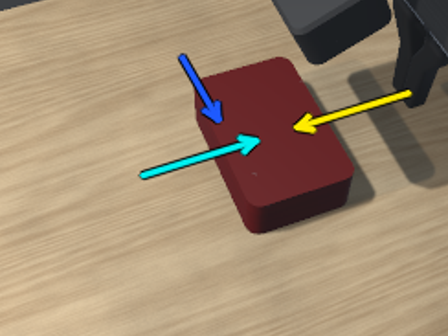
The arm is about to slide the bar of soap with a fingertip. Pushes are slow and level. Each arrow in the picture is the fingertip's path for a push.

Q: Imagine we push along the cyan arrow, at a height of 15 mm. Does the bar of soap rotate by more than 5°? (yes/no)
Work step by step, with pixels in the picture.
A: The push goes from [142, 175] to [256, 140].
In the picture, it goes mostly right.
The center of mass is at [269, 141]. Projected to the push's height, it's at [270, 136].
The push's line passes through the center of mass.
Pushing right, through the center of mass, slides it with almost no turn.
Answer: no
